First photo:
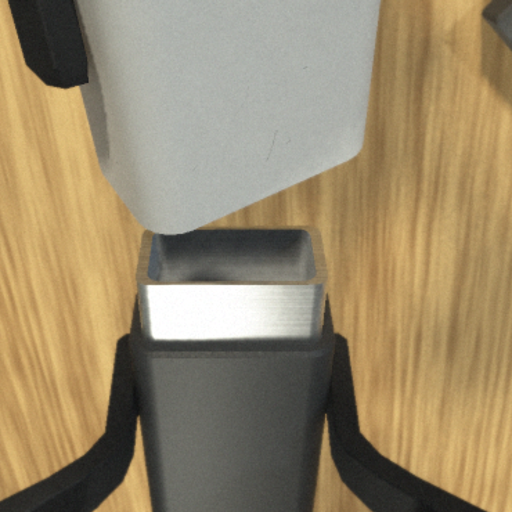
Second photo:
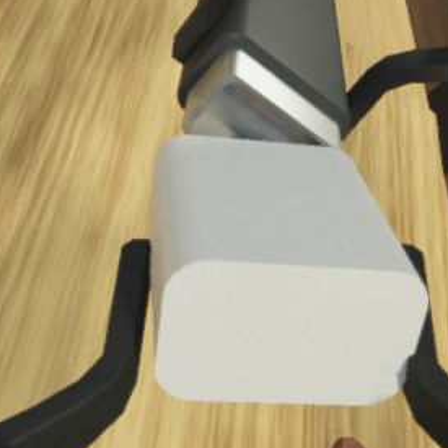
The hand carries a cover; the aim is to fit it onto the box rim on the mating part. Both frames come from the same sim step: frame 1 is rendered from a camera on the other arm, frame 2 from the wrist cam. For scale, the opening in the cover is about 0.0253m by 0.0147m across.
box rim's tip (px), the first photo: (231, 253)
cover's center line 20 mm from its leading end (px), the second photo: (272, 273)
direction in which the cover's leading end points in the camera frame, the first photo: [0.07, 0.59, 0.81]
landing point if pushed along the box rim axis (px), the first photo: (231, 244)
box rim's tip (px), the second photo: (263, 143)

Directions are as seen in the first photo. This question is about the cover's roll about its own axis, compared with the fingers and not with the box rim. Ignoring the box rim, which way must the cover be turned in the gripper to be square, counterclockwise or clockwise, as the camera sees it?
It must be turned counterclockwise in the gripper.

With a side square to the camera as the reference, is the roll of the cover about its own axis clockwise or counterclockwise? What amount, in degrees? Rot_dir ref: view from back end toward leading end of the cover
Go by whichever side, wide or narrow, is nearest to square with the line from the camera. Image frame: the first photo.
28° counterclockwise
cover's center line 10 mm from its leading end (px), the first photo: (226, 75)

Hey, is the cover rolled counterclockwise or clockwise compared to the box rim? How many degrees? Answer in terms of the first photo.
30° counterclockwise

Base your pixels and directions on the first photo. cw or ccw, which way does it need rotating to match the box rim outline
cw
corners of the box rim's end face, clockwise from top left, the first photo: (143, 226), (319, 225), (329, 284), (133, 285)
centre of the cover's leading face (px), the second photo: (251, 199)
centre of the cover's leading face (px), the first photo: (231, 152)
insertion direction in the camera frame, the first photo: [0.02, 0.74, 0.68]
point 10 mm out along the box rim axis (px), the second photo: (261, 178)
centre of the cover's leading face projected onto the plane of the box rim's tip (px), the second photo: (254, 152)

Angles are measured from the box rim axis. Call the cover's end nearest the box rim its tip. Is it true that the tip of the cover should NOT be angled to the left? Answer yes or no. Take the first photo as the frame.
no

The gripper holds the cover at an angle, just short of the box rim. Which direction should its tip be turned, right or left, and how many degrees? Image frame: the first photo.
Left, 3 degrees

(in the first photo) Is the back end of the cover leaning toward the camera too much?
Yes

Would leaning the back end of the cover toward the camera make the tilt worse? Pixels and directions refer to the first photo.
Yes

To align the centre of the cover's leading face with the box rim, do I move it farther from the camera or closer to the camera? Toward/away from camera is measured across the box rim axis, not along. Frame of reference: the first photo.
closer

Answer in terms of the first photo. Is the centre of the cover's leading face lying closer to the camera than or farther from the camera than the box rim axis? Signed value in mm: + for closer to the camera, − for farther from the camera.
-2

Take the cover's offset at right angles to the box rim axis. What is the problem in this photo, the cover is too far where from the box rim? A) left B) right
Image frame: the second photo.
A

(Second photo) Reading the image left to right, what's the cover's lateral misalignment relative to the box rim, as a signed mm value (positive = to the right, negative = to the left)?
-1 mm

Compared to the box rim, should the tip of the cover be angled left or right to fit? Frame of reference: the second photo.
Right.
